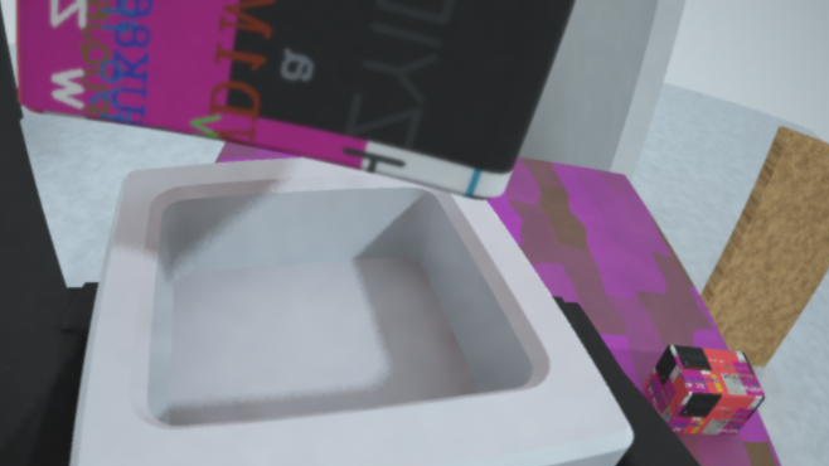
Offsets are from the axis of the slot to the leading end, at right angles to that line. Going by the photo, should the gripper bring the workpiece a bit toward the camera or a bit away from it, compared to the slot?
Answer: A bit toward the camera, 4.0 mm.

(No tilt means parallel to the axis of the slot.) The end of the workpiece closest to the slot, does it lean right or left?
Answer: It leans left.

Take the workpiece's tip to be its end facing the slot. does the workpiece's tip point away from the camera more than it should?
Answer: no

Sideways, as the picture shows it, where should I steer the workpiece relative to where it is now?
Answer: Further right

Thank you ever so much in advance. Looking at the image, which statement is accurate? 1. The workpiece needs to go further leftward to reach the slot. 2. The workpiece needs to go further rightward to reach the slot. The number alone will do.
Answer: 2
